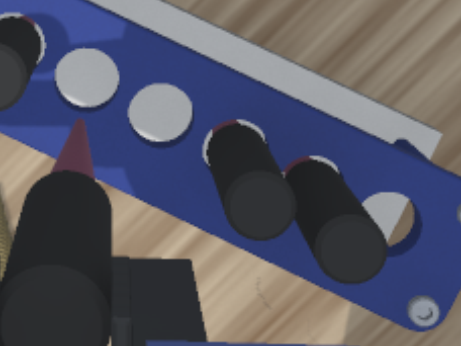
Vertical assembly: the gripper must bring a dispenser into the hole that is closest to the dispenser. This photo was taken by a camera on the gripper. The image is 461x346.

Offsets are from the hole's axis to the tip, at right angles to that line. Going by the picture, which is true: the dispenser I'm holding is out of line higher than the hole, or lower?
lower
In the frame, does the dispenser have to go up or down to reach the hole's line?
It has to go up in the frame.
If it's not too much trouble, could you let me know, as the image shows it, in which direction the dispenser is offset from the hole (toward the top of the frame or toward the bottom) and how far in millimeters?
Toward the bottom of the frame, 4.1 mm
